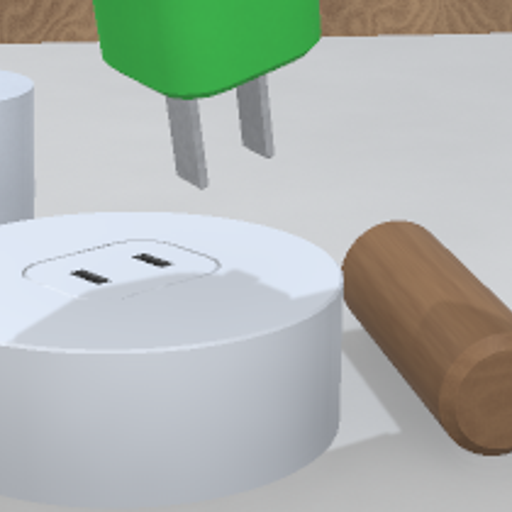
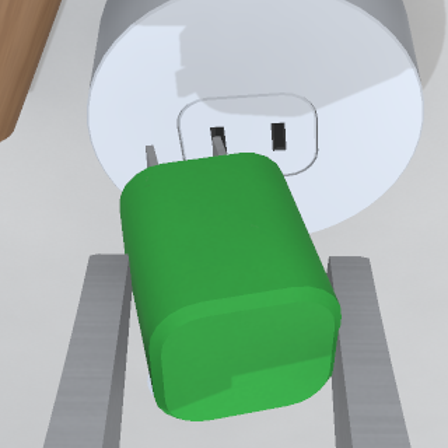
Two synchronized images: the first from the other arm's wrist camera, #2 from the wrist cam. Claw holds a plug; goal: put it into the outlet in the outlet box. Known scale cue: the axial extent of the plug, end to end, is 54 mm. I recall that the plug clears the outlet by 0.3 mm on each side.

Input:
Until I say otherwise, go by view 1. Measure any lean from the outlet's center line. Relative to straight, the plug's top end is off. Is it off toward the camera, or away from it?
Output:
toward
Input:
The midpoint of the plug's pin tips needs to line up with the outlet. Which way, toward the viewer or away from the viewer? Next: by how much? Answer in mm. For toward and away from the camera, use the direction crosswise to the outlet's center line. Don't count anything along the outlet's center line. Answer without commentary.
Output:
2 mm away
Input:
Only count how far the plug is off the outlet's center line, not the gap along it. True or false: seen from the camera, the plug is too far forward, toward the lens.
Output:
True
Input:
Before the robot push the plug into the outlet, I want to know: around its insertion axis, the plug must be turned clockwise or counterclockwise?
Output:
Counterclockwise
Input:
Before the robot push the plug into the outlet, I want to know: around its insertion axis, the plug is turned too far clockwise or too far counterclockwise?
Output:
Too far clockwise
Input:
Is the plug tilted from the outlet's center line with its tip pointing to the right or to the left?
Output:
right
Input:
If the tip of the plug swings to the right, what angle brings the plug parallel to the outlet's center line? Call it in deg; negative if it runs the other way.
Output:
-7
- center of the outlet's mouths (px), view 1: [121, 268]
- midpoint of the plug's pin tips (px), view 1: [226, 167]
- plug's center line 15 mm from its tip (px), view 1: [214, 74]
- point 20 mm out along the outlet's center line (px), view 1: [117, 141]
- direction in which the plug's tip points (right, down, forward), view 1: [0.10, 0.72, 0.68]
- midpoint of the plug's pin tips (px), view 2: [183, 153]
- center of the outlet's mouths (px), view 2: [248, 138]
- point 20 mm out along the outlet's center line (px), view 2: [249, 207]
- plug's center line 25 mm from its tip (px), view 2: [209, 238]
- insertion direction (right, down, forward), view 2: [0.00, -0.78, 0.63]
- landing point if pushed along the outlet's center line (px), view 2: [186, 97]
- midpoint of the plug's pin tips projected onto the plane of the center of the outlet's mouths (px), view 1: [226, 270]
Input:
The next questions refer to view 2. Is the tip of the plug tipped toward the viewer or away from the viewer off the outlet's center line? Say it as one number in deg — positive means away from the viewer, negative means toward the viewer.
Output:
7
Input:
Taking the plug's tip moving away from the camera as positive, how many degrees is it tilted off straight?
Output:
7°
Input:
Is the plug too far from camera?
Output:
No
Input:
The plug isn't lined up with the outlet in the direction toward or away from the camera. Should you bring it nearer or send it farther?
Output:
Farther
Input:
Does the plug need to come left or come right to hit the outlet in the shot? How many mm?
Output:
Right, 13 mm
